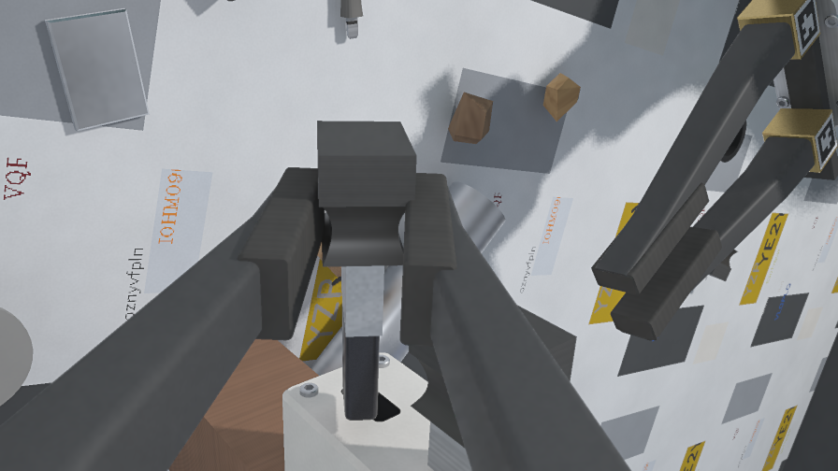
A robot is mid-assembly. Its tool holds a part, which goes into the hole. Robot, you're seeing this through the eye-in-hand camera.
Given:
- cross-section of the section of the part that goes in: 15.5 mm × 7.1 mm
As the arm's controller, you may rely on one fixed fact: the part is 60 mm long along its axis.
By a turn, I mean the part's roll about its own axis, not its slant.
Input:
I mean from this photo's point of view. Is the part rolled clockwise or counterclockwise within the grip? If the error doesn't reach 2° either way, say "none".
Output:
counterclockwise
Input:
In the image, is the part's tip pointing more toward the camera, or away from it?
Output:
away
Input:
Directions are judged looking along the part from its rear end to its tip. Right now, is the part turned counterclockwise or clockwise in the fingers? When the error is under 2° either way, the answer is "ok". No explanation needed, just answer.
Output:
counterclockwise
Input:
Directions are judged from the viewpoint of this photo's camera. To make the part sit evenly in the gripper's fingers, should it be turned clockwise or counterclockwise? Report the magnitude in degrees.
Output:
8° clockwise
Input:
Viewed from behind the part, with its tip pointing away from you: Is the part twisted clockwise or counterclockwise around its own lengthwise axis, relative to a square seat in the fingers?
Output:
counterclockwise
